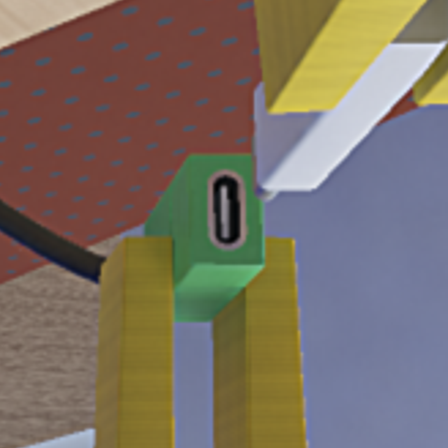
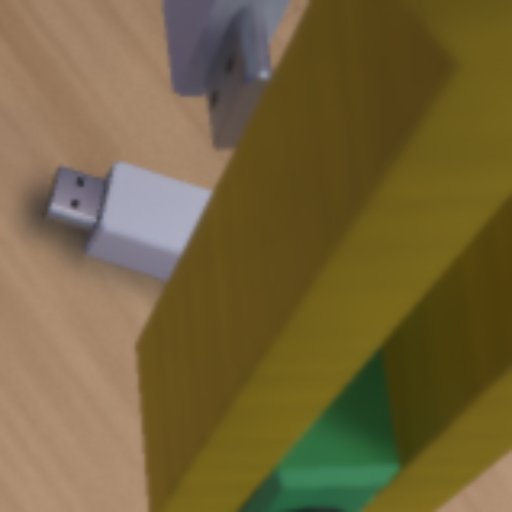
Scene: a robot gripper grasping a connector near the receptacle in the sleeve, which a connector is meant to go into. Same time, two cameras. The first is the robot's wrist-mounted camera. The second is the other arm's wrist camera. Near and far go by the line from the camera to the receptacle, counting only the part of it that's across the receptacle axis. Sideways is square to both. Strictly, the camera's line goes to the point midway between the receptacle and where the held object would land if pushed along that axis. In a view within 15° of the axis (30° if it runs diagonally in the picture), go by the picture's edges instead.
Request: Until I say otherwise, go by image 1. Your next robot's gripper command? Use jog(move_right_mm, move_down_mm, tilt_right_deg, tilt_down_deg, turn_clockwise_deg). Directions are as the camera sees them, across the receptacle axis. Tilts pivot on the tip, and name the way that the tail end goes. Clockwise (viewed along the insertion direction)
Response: jog(0.0, -0.2, 0, 0, 0)
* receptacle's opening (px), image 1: [226, 209]
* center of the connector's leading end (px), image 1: [262, 166]
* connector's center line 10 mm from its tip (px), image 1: [294, 127]
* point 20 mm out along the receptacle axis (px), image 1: [282, 139]
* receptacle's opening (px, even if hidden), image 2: [260, 258]
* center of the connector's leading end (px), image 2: [242, 115]
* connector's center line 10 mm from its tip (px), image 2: [228, 14]
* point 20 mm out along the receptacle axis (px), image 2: [232, 51]
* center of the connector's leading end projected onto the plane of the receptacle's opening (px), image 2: [261, 256]
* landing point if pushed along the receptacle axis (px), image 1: [226, 211]
